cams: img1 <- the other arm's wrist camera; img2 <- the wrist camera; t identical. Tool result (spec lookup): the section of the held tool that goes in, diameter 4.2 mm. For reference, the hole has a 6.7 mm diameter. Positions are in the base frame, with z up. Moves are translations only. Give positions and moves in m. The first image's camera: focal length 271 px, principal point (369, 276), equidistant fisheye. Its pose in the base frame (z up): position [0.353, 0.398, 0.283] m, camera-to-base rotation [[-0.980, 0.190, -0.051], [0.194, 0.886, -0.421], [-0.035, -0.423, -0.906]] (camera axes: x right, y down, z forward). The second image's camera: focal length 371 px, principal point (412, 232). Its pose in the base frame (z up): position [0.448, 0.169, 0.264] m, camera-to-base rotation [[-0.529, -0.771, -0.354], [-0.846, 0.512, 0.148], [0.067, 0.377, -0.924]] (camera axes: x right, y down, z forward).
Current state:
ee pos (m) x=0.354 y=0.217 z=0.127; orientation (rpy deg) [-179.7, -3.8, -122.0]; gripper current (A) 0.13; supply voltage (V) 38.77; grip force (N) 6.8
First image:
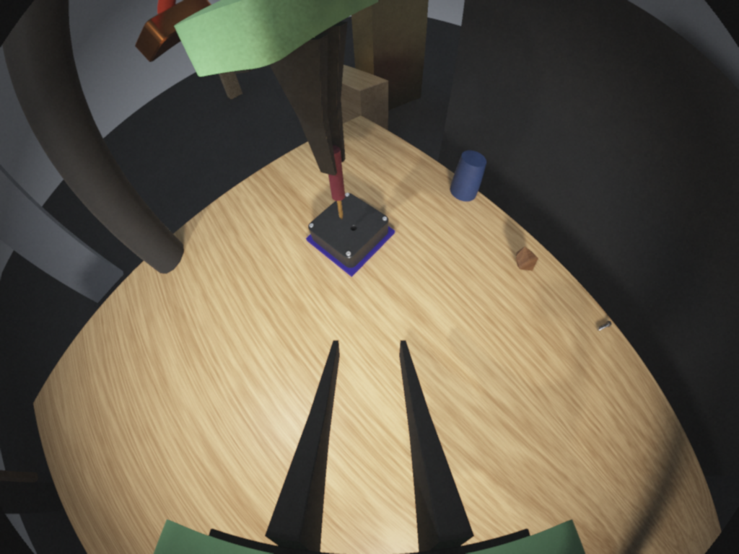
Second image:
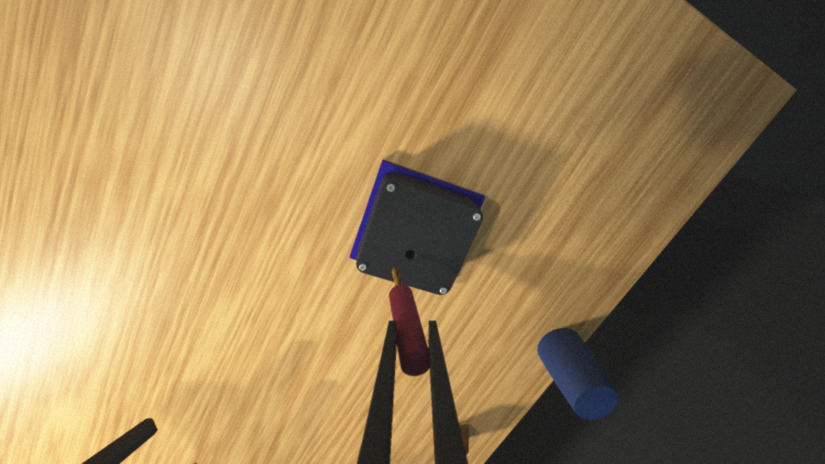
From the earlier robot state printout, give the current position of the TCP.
x=0.354 y=0.217 z=0.127
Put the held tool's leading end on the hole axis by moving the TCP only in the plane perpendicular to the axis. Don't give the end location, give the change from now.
x=-0.011 y=-0.007 z=0.000
